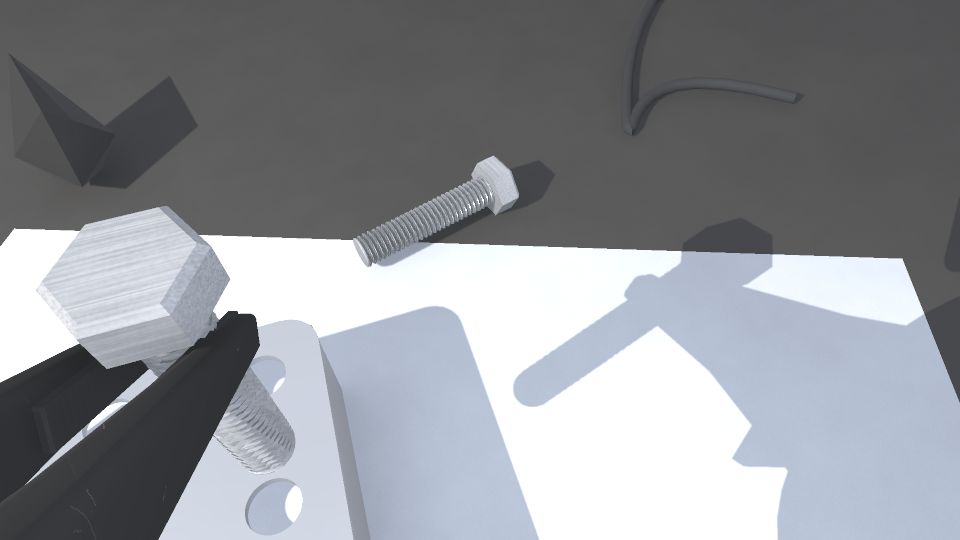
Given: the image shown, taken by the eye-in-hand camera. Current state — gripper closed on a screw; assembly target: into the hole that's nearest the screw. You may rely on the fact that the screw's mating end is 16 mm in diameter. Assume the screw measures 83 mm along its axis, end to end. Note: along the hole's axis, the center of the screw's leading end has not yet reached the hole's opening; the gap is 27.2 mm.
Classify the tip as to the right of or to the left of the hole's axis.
right
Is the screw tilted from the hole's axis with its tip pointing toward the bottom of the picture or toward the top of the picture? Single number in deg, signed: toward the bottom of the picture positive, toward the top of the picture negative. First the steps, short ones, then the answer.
Tip at (267, 447)
50 mm back along its center line: (195, 357)
If it were straight, that would be at (190, 344)
The difference has a component of 13.1 px toward the bottom of the picture
At about 4.25 px/mm, that's 13.1 / 4.25 = 3.1 mm
Its tail end leans asin(3.1 / 50) = 4° that way, so its tip points toward the top of the picture
So: -4
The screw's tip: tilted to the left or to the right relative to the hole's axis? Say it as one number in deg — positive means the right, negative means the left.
-2
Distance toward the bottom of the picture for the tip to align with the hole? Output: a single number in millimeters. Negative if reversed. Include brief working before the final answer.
Tip at (267, 447), hole at (273, 505)
Gap along the axis ≈ 27.2 mm
Pushed straight in, it lands at (296, 486)
Its miss has a component of 19.6 px toward the top of the picture
Scale that way ≈ 3.37 px/mm
Offset = 19.6 / 3.37 = 5.8 mm
So: +5.8
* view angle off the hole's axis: 29°
